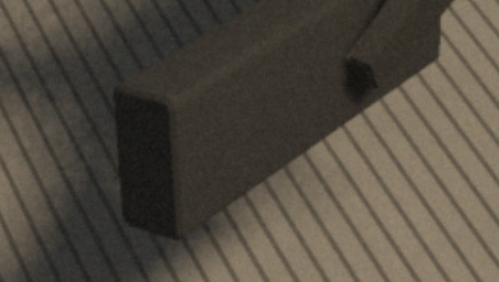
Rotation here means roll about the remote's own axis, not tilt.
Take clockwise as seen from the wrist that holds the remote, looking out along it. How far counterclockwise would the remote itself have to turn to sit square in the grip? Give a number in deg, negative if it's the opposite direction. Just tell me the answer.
11
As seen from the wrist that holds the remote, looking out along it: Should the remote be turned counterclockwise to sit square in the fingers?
yes
